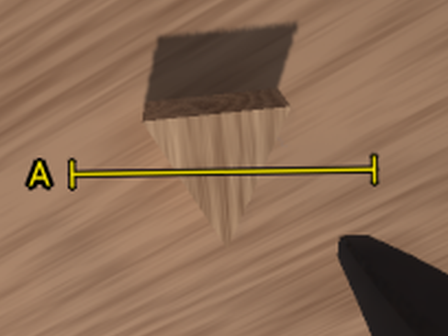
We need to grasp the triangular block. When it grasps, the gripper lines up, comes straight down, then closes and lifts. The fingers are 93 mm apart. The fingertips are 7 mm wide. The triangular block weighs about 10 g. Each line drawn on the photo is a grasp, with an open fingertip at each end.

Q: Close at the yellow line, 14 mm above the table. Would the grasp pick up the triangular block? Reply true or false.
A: true
